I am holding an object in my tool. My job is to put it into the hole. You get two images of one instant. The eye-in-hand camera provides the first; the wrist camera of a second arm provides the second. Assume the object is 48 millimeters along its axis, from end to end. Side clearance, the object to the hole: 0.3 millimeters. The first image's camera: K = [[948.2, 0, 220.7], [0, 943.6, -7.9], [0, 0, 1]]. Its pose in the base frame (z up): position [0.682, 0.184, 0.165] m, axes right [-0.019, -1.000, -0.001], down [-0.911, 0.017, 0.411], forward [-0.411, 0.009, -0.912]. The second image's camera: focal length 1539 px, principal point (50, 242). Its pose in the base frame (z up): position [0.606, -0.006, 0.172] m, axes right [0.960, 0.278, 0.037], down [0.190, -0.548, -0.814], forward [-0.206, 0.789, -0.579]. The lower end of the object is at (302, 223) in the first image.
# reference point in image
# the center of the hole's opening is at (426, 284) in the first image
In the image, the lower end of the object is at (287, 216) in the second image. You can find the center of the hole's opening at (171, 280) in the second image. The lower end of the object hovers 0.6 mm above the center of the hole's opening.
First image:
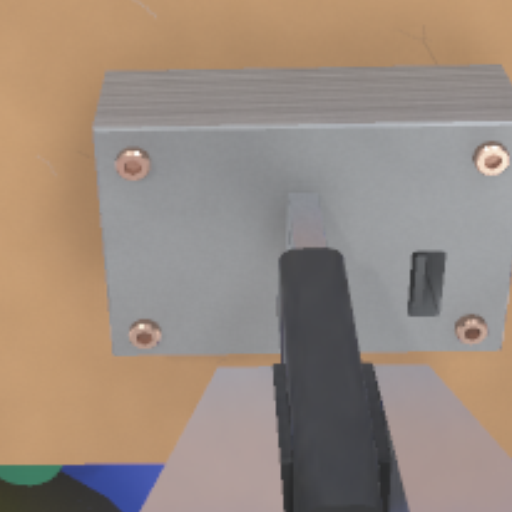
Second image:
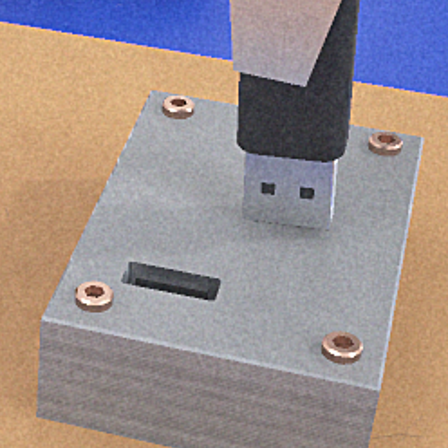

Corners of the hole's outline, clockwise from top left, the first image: (412, 251), (446, 251), (440, 315), (406, 316)
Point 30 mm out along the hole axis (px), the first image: (474, 452)
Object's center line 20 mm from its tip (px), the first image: (315, 331)
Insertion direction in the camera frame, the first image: [0.00, -0.41, 0.91]
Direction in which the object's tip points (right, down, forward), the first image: [-0.01, -0.48, 0.88]
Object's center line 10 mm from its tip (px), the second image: (291, 155)
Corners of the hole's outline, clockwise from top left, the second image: (129, 260), (222, 279), (214, 301), (120, 282)
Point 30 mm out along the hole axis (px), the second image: (192, 80)
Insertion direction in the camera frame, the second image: [-0.04, 0.81, 0.58]
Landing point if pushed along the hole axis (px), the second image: (287, 220)
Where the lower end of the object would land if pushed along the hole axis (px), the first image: (302, 220)
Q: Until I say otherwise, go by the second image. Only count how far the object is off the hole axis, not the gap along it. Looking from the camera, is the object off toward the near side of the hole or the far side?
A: Far side
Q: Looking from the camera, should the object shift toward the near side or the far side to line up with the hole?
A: Near side
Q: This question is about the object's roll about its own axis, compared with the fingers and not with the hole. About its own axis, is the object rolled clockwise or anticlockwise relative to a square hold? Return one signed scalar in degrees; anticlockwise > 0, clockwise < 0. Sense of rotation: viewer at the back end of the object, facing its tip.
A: 0
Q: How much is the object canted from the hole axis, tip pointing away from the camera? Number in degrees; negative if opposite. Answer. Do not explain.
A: 0
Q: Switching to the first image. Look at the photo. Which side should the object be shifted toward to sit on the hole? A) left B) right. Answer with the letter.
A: B
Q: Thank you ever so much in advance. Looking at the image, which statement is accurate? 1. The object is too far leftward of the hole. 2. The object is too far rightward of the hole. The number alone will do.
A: 1
